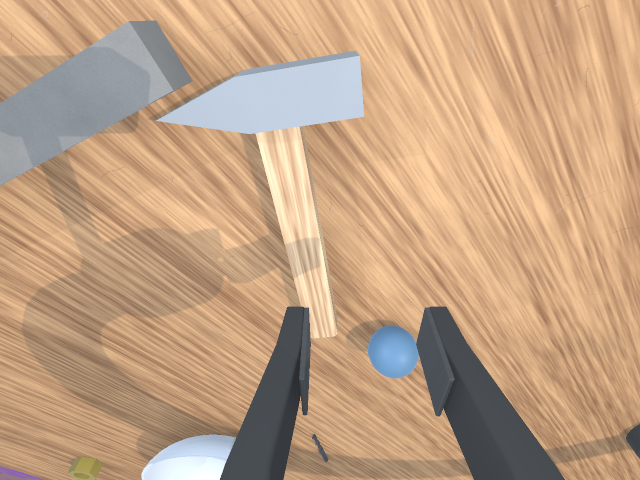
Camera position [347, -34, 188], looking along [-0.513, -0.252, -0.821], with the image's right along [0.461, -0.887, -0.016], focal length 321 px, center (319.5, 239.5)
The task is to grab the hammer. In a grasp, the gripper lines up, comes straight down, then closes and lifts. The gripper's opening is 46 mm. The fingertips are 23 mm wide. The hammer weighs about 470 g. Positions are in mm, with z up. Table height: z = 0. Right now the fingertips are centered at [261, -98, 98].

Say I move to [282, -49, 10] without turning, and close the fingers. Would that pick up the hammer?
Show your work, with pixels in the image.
Open fingertips: [255, 155] and [335, 154]
Their height above the table: 10 mm
Way in: clear.
The fingers overlap it by 10 mm from their tips.
Width at the pads: 27 mm
Once gripped, the pads press on it head-on.
Weight: about 470 g
Center of mass: [282, 115], 23 mm horizontally from the middle of where it's gripped
The pads can hold that.
Answer: Yes

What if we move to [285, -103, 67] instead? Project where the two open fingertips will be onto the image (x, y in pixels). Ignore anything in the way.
[344, 245] and [444, 245]

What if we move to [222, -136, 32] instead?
[337, 300] and [405, 300]

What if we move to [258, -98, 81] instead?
[308, 302] and [407, 302]
